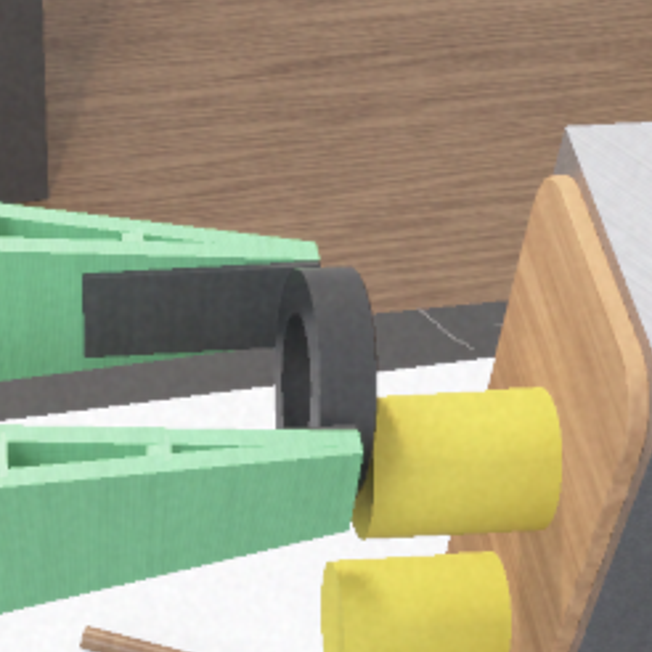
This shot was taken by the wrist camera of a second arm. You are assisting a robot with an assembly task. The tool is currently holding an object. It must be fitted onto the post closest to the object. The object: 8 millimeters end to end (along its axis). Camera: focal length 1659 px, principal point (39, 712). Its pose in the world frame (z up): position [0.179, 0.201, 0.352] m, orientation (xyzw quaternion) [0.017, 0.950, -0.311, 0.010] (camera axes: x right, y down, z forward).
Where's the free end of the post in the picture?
(359, 469)

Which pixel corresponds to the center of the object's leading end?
(350, 384)

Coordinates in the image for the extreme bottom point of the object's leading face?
(351, 500)

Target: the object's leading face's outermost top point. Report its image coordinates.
(348, 267)

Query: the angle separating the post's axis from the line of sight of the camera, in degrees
79

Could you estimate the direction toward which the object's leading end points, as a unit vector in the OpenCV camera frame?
[1.00, -0.05, 0.04]

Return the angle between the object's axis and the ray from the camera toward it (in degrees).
77

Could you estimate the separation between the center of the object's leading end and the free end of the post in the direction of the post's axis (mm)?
2

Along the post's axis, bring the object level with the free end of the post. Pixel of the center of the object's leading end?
(361, 384)

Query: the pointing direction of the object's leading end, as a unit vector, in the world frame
[-1.00, -0.03, -0.03]

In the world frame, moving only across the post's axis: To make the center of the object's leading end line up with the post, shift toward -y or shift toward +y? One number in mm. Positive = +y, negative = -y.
+7

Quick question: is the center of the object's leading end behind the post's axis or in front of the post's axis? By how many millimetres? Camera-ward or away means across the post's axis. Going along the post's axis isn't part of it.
3 mm in front

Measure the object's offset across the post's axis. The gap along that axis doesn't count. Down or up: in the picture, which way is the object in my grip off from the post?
up

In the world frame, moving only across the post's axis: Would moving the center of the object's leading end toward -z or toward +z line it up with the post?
-z

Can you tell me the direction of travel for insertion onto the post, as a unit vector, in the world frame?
[-1.00, -0.02, 0.00]

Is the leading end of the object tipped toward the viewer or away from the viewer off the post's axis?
away

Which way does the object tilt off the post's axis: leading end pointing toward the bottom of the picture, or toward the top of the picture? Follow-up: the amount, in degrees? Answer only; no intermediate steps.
1° down
